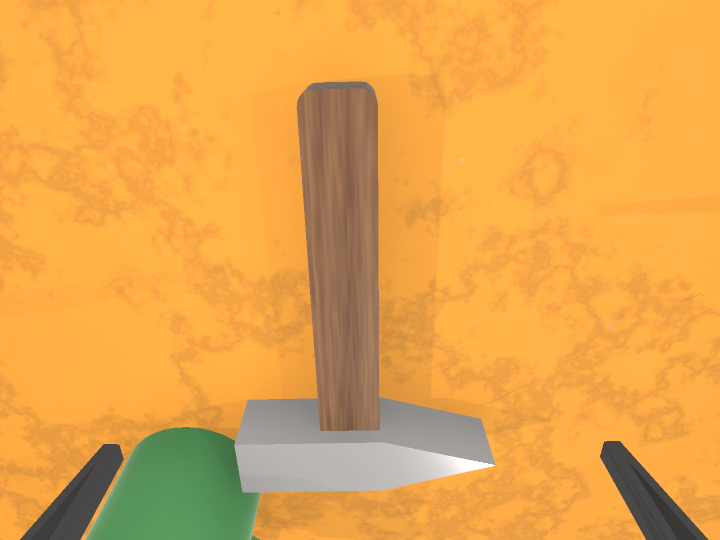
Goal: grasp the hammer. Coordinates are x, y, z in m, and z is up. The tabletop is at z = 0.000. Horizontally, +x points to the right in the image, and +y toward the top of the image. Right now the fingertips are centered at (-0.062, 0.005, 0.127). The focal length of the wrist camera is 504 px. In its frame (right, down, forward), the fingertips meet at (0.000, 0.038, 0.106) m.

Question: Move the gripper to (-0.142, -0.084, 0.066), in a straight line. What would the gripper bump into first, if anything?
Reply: Nothing
